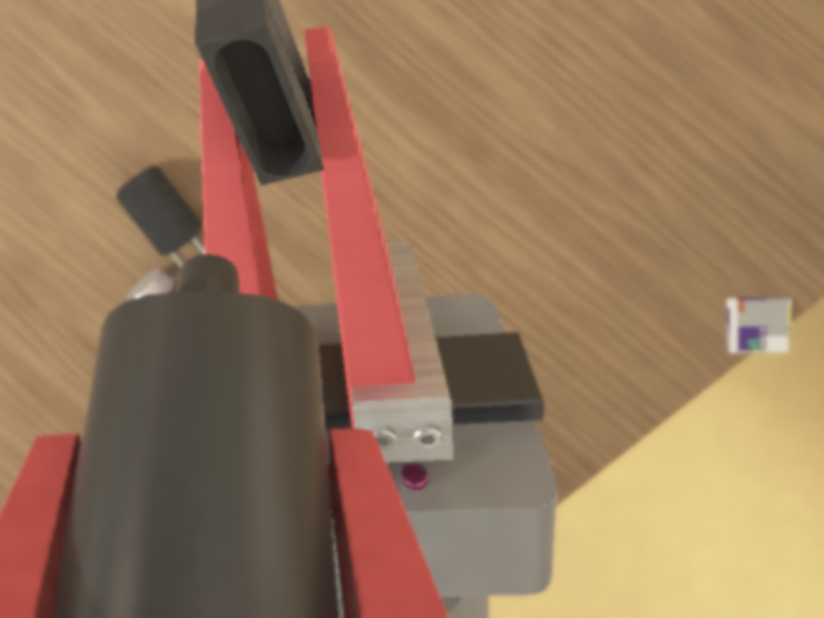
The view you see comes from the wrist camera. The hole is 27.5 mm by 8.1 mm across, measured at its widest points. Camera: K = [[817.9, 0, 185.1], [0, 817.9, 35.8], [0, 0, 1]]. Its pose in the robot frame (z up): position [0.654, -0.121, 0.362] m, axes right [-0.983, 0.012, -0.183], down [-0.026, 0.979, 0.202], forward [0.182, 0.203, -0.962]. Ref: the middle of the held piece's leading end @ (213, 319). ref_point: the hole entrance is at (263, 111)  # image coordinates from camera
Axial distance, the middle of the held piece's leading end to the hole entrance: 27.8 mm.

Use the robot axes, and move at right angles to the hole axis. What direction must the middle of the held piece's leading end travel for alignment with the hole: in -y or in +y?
-y
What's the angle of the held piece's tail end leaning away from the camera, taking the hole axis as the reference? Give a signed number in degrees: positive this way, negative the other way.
0
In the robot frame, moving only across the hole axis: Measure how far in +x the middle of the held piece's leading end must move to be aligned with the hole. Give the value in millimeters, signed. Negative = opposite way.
-8
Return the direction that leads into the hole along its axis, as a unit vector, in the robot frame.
[0.14, -0.40, -0.91]
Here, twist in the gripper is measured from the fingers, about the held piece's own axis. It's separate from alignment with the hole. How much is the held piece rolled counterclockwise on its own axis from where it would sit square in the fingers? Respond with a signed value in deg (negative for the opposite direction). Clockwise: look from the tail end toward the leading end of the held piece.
0
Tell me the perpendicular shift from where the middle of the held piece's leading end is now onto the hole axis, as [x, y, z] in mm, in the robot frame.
[-8.2, -10.6, 3.4]
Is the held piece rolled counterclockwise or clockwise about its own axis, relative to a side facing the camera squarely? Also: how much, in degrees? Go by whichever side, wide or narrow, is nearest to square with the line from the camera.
5 degrees counterclockwise
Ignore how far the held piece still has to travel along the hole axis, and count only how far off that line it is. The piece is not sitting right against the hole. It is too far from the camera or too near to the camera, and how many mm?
Too far from the camera, by 11 mm.
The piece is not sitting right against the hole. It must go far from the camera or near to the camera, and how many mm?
Near to the camera, by 11 mm.
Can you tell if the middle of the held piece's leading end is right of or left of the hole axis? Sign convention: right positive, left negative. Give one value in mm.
-8
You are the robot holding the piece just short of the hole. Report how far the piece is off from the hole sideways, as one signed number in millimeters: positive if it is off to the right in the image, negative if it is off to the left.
-8 mm
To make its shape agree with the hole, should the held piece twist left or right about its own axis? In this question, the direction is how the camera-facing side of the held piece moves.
left
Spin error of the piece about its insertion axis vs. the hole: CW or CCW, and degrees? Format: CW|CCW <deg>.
CW 17
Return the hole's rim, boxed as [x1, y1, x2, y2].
[214, 39, 307, 175]
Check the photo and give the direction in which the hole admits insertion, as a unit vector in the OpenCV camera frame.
[0.02, -0.57, 0.82]
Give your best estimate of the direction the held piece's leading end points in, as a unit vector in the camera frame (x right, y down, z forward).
[0.06, -0.58, 0.81]
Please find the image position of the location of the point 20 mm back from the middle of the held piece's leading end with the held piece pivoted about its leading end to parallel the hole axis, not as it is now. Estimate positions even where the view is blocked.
(213, 476)
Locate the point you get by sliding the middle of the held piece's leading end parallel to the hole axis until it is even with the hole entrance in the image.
(212, 168)
